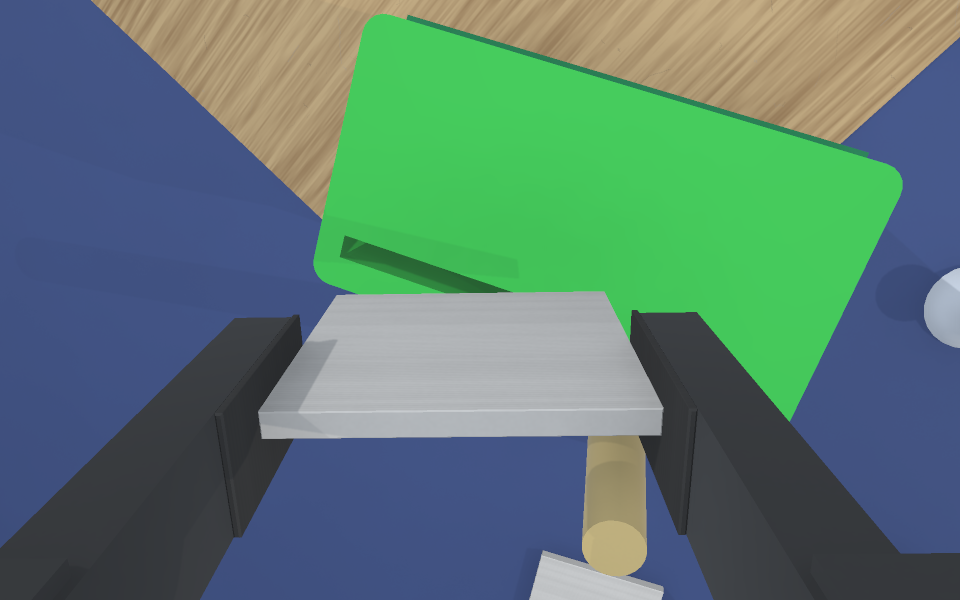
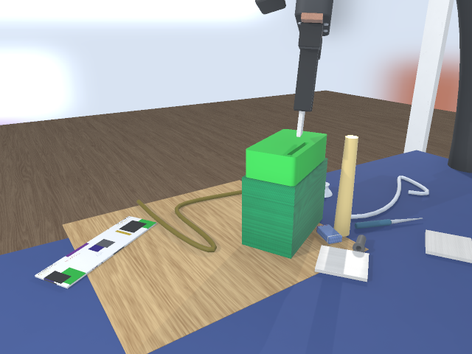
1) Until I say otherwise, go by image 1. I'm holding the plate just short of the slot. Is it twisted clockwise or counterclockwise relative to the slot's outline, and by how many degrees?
Counterclockwise, 17 degrees.
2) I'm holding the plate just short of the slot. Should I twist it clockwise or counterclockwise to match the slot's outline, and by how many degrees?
Clockwise, 17 degrees.
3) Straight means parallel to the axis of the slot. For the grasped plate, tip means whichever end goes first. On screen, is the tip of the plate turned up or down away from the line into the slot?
up
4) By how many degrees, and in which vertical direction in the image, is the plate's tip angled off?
3° up
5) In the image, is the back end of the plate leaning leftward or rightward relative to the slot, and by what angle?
Rightward, 10°
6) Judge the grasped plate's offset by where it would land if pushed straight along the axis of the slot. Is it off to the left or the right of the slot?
right
